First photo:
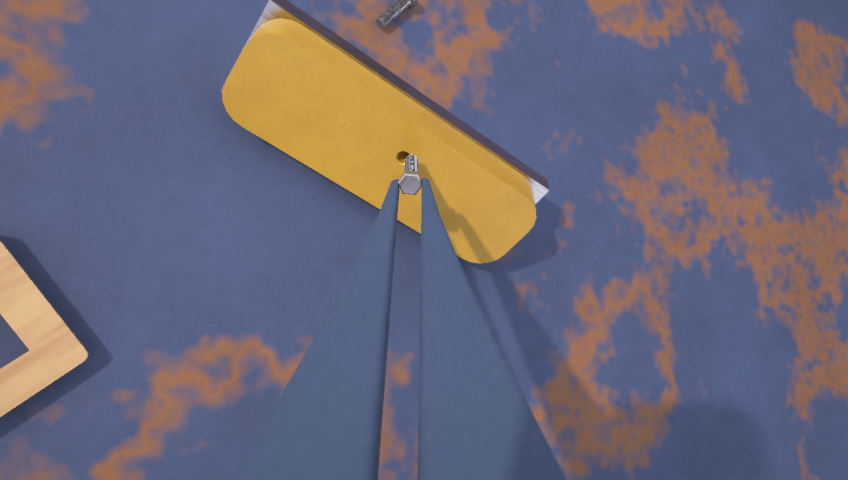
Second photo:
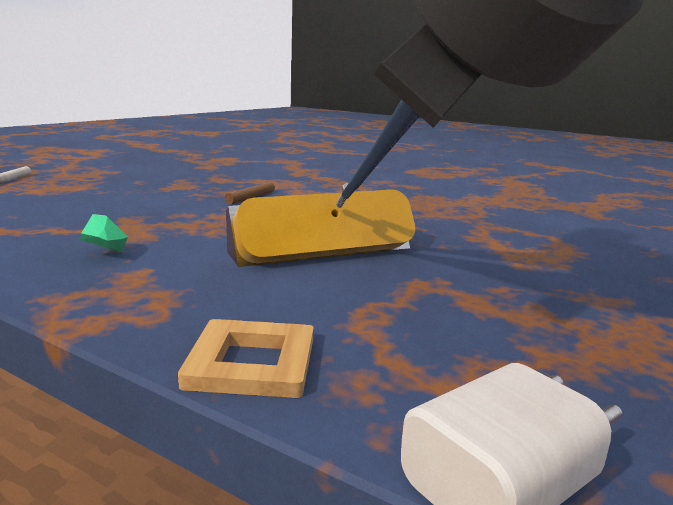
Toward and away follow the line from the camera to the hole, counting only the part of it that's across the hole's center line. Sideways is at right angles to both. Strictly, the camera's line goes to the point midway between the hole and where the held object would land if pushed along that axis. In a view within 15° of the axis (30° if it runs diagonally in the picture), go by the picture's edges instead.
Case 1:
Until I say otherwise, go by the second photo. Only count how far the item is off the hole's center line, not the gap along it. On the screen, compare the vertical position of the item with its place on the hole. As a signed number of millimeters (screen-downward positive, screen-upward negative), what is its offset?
-1.9 mm
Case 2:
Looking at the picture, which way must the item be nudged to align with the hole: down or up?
Down
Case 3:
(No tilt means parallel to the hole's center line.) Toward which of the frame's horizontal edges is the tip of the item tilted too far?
Toward the bottom edge
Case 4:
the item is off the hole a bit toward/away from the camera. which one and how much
away, 3.0 mm
